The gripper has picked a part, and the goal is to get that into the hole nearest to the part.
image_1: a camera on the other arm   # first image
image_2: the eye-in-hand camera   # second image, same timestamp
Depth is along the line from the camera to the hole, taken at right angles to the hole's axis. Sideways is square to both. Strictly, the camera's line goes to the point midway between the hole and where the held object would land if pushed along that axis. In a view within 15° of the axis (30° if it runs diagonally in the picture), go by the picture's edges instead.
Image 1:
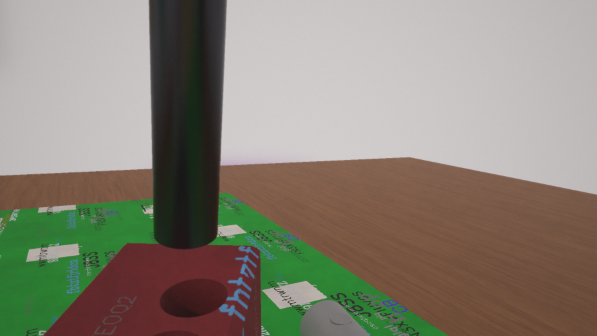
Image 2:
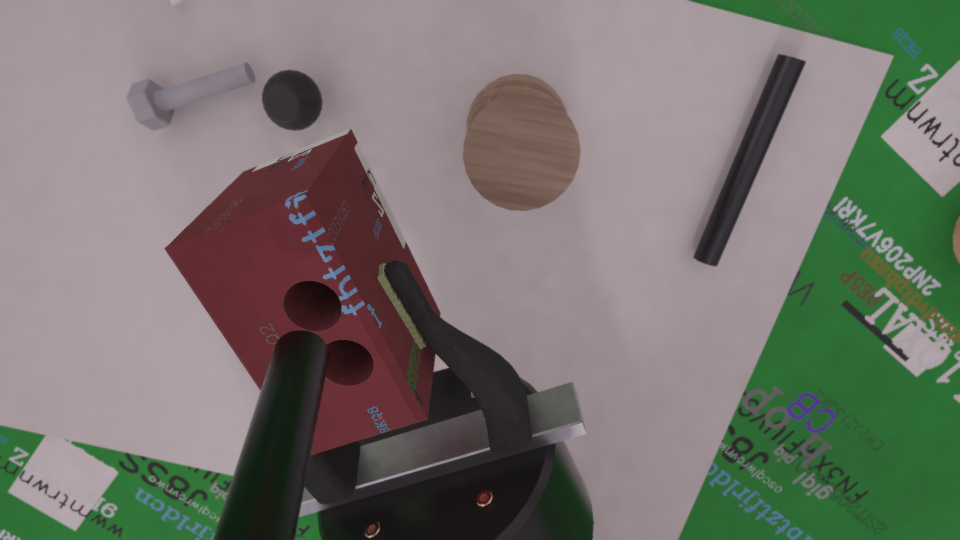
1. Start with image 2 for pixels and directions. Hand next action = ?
Swing the part's back end 5.5° to the left, pivoting on its tip. Shift the part 1.9 mm to the left and 1.6 mm nearer to the camera. Then slide it straight in.
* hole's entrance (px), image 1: (194, 296)
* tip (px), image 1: (186, 233)
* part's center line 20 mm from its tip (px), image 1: (187, 118)
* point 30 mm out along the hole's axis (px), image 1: (183, 140)
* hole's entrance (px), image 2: (312, 306)
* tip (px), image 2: (302, 352)
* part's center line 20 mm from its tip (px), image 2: (284, 420)
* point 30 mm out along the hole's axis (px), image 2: (272, 393)
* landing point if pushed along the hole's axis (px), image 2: (318, 315)
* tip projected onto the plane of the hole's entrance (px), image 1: (191, 304)
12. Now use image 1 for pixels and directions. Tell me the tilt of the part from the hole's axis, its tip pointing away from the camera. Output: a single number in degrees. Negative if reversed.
4.2
